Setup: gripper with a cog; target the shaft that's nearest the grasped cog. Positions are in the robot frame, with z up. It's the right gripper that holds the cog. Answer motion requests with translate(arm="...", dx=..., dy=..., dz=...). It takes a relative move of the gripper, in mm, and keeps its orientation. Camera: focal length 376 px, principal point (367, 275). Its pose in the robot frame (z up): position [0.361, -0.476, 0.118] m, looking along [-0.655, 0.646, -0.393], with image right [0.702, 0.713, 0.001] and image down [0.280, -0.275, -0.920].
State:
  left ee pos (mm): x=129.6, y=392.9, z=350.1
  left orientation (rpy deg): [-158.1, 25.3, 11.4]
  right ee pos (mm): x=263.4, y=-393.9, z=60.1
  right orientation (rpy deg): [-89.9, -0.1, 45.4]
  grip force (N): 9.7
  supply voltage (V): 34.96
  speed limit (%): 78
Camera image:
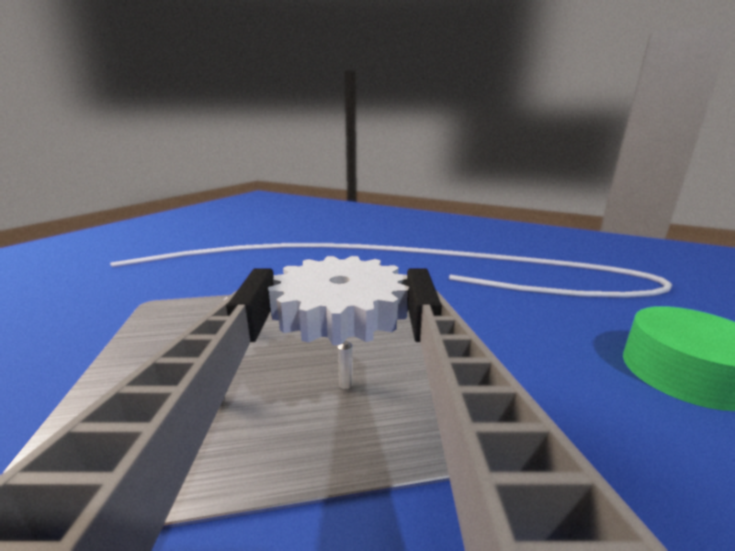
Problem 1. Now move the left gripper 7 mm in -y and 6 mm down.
translate(arm="left", dx=0.0, dy=-7.0, dz=-6.0)
